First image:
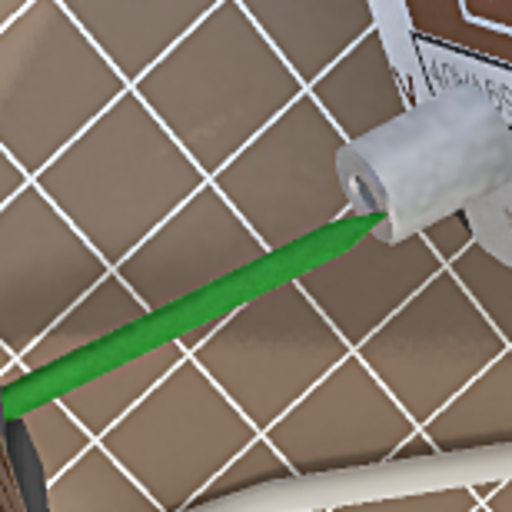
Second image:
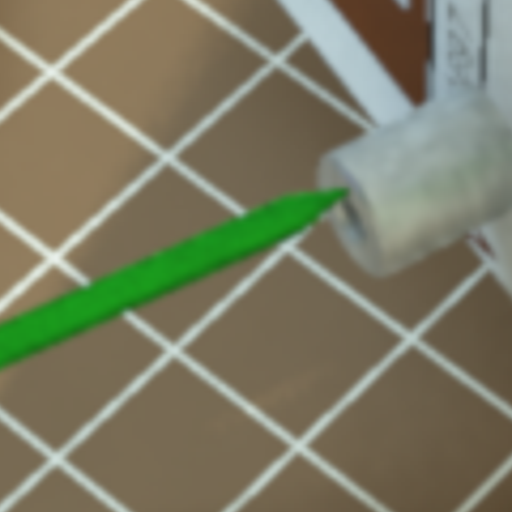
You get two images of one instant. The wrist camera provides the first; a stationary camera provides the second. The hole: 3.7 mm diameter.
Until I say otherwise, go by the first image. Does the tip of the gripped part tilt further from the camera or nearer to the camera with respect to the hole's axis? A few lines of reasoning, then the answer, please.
If it were straight, the gripped part would be seen about 72° from end-on
It's seen about 70° from end-on
Its back end leans 72 - 70 = 2° nearer to the camera, so its tip points further from the camera
=> Further
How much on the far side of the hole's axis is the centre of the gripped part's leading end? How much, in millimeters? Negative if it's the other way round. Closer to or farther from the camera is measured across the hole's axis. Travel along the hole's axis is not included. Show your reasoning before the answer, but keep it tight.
The first image: tip at [385, 213], hole at [364, 197]
The second image: tip at [349, 189], hole at [349, 219]
Let g be the gap along the axis, d the offset away from the first image's camera, and s the offset downward in the first image
s ≈ 1.9 mm
In the first image it looks -0.8 mm out along the axis: 0.95 g + 0.3 d = -0.8
In the second image it looks -1.7 mm across the axis (down is positive): 0.84 d + 0.54 s = -1.7
Solving: g = 0.2 mm, d = -3.2 mm
=> -3.2
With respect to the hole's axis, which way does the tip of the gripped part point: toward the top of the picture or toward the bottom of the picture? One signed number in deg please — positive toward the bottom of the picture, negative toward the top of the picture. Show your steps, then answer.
Tip at [385, 213]
30 mm back along its center line: [48, 382]
If it were straight, that would be at [52, 393]
The difference has a component of 11.7 px toward the top of the picture
At about 12.87 px/mm, that's 11.7 / 12.87 = 0.9 mm
Its back end leans asin(0.9 / 30) = 2° that way, so its tip points toward the bottom of the picture
=> 2
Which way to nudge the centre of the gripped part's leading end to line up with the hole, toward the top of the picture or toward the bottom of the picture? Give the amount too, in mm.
Up, 1.9 mm
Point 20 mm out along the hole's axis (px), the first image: [148, 314]
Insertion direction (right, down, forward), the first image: [0.88, -0.47, 0.05]
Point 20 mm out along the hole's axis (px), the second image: [87, 355]
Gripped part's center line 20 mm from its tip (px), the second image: [75, 312]
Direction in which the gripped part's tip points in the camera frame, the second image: [0.87, -0.41, 0.26]
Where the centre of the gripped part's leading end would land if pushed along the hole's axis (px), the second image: [351, 188]
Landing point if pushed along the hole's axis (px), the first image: [387, 212]
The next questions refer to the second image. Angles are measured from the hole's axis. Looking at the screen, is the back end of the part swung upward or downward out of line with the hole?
upward
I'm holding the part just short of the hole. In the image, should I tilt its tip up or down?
Up
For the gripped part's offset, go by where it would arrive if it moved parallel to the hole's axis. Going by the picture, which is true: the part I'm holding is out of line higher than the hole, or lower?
higher
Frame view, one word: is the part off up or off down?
up
